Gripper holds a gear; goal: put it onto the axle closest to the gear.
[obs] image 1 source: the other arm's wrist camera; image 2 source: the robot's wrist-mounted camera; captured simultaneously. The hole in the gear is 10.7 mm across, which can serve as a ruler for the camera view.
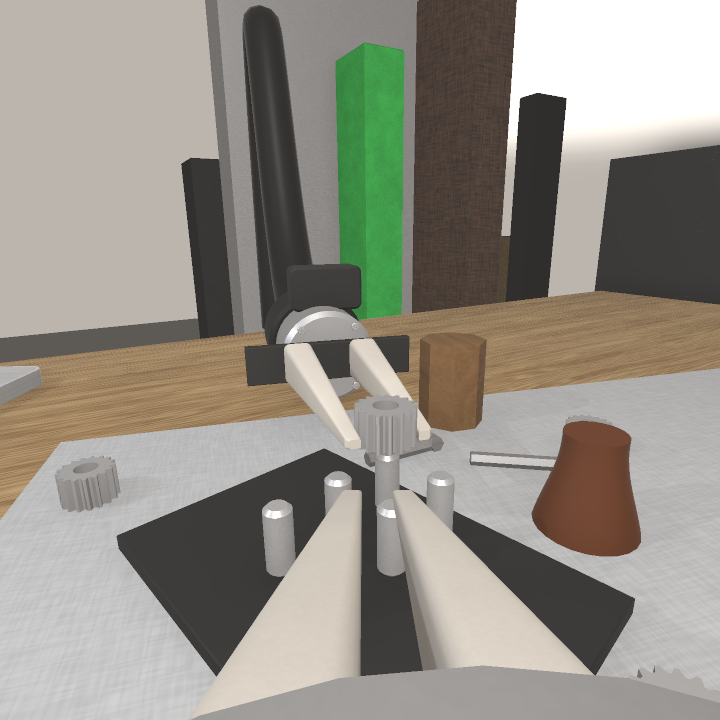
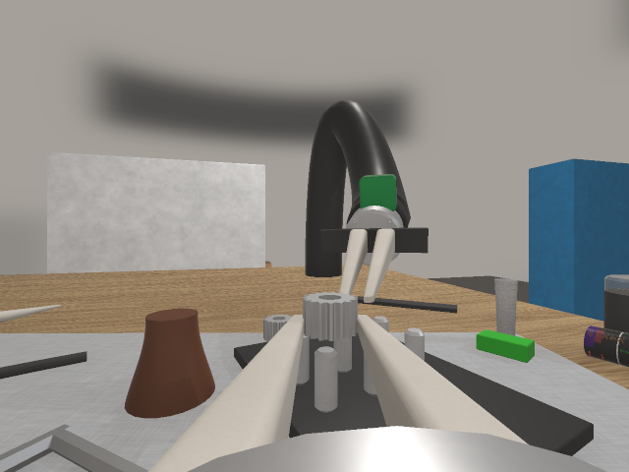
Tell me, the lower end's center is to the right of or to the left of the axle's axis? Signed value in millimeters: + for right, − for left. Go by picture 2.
+2

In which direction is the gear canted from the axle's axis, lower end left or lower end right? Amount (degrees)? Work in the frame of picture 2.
0°

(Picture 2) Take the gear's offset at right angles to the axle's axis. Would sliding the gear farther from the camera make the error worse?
Yes

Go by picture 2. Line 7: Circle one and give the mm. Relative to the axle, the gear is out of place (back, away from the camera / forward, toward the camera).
Back, away from the camera, 4 mm
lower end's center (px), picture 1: [385, 441]
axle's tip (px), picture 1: [387, 451]
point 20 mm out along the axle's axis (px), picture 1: [387, 407]
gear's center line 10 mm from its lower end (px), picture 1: [385, 418]
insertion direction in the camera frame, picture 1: [0.01, 0.96, 0.28]
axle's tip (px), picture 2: [325, 349]
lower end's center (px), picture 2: [329, 331]
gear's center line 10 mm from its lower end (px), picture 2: [329, 309]
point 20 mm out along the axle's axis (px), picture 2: [325, 304]
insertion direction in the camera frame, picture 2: [0.00, 1.00, 0.00]
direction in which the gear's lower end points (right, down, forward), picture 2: [0.00, 1.00, 0.00]
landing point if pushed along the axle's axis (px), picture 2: [329, 346]
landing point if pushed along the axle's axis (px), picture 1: [385, 456]

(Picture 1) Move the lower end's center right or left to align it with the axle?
right
